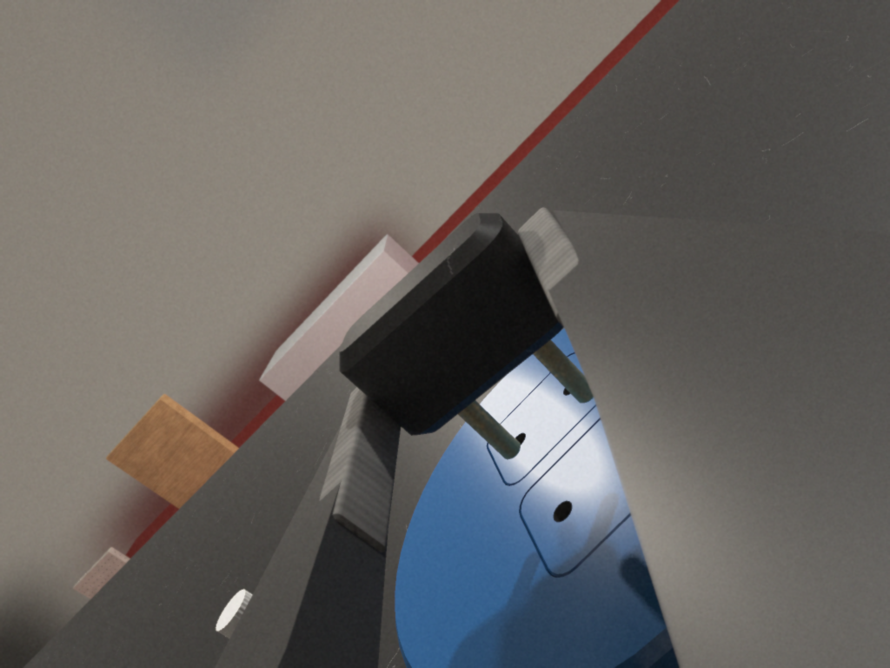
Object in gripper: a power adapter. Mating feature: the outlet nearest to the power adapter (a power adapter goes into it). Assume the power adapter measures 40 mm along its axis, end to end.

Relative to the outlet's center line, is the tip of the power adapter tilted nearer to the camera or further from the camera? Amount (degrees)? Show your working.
If it were straight, the power adapter would be seen about 61° from end-on
It's seen about 61° from end-on
Its rear end leans 61 - 61 = 0°
So: 0°
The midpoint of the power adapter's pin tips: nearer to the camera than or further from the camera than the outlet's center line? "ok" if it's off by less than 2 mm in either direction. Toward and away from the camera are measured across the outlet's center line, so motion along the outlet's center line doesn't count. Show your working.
Tip at [550, 424], outlet at [595, 478]
Gap along the axis ≈ 14.2 mm
Pushed straight in, it lands at [596, 466]
Its miss has a component of 7.4 px further from the camera
Scale that way ≈ 2.98 px/mm
Offset = 7.4 / 2.98 = 2.5 mm
So: further
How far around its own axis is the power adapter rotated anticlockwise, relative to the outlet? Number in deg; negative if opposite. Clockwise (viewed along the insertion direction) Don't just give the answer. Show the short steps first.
Across its tip, its midline runs from [506, 458] to [597, 389]
Matched to the outlet, that would run from [508, 464] to [593, 384]
So it's rolled about 12° clockwise
So: -12
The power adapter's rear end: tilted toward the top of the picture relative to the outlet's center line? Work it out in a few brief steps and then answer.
Tip at [550, 424]
30 mm back along its center line: [447, 321]
If it were straight, that would be at [442, 326]
The difference has a component of 6.8 px toward the top of the picture
At about 5.43 px/mm, that's 6.8 / 5.43 = 1.3 mm
Its rear end leans asin(1.3 / 30) = 2° that way, so its tip points toward the bottom of the picture
So: yes
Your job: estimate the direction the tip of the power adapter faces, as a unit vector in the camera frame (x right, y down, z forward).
[0.68, 0.67, 0.28]
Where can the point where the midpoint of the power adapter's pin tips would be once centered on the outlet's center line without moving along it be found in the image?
[548, 436]
